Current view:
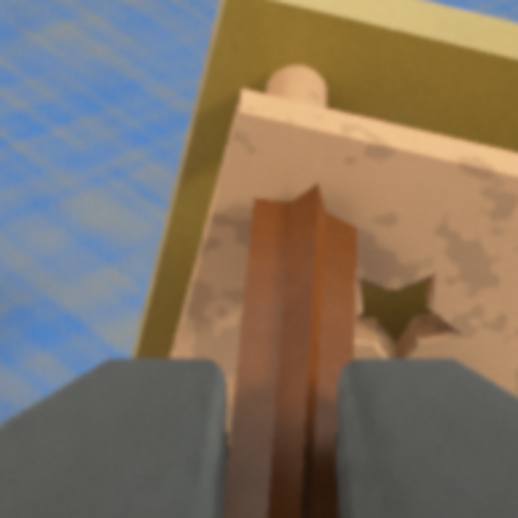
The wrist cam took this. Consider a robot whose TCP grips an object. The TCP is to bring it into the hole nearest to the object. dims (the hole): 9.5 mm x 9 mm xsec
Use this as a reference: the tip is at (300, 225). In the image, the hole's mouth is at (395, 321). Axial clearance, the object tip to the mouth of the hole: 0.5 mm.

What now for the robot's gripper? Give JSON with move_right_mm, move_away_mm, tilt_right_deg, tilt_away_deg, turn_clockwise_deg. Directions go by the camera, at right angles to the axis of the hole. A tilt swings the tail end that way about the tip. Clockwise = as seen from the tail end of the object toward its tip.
{"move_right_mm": 7.3, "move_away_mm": 9.7, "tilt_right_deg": 2, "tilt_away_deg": -5, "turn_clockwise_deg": 14}
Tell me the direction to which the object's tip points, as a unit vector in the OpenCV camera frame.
[0.05, -0.70, 0.71]
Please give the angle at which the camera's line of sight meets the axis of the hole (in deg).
36.9
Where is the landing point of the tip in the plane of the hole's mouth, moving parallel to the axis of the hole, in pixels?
(300, 222)
